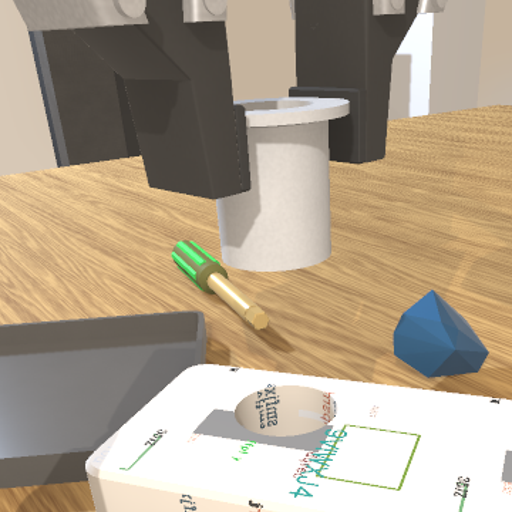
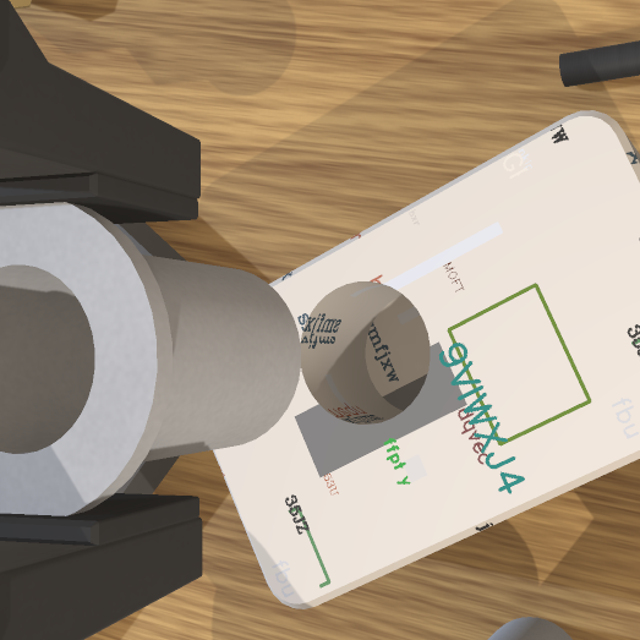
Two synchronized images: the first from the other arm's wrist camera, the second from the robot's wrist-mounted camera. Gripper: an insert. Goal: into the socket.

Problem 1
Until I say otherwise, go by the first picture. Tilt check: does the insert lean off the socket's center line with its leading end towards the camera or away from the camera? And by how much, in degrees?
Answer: 0°

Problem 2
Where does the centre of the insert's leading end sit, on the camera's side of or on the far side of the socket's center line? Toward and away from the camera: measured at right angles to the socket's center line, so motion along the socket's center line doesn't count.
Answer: Camera's side

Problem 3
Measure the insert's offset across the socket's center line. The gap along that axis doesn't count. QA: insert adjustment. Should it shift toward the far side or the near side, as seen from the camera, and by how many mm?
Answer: Far side, 0.9 mm
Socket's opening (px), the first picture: (285, 409)
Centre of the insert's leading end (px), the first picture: (276, 254)
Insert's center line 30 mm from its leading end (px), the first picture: (267, 105)
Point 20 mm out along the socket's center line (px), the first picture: (281, 336)
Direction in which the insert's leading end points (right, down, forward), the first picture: [0.05, 0.86, 0.51]
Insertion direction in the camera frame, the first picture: [0.04, 0.86, 0.51]
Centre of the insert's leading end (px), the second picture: (221, 357)
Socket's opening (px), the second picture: (363, 352)
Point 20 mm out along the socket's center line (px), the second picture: (301, 353)
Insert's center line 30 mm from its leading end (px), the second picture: (17, 359)
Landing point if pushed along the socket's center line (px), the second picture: (367, 356)
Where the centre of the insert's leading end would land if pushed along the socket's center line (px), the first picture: (286, 410)
